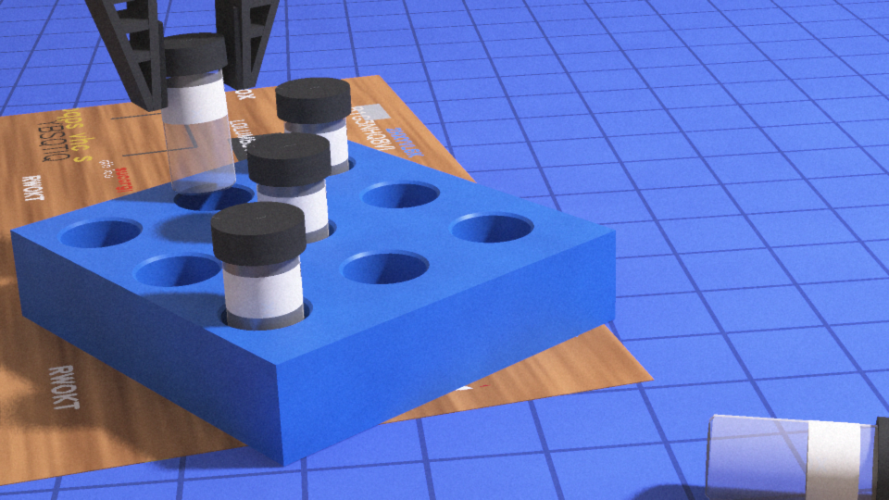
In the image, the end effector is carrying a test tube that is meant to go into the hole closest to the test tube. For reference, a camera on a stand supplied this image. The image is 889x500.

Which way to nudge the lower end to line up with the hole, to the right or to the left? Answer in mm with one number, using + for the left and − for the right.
-2.7

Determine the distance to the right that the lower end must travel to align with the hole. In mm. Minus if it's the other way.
2.7

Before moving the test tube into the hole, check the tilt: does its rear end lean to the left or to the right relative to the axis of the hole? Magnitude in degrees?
Left, 2°

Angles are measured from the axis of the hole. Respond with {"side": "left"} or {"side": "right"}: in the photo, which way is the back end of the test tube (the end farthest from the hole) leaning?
{"side": "left"}

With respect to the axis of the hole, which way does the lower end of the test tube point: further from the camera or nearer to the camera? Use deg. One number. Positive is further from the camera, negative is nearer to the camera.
-4

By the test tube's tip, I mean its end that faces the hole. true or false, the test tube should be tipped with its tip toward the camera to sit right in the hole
false

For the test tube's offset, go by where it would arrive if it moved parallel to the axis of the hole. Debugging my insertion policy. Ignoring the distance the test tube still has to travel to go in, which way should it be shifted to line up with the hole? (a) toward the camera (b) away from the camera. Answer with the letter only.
a

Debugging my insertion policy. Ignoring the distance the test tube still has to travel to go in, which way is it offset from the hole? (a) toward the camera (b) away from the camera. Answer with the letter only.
b

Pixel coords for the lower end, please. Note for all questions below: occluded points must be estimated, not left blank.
(204, 186)

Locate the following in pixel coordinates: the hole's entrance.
(214, 196)

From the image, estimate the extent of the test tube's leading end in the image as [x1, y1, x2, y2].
[175, 178, 233, 195]

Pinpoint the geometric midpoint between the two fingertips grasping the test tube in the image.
(193, 94)

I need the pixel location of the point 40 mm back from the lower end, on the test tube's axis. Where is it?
(187, 63)

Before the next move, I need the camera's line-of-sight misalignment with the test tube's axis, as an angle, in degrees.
75°

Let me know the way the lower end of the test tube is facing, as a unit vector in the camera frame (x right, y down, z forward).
[0.09, 0.95, 0.31]

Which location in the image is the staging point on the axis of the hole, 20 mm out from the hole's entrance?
(208, 136)

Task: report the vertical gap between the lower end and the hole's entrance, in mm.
2.1 mm

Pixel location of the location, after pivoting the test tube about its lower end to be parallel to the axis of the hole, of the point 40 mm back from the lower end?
(193, 65)

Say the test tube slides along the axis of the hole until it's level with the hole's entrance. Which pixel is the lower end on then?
(205, 193)

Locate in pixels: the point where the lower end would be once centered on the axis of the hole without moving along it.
(213, 190)
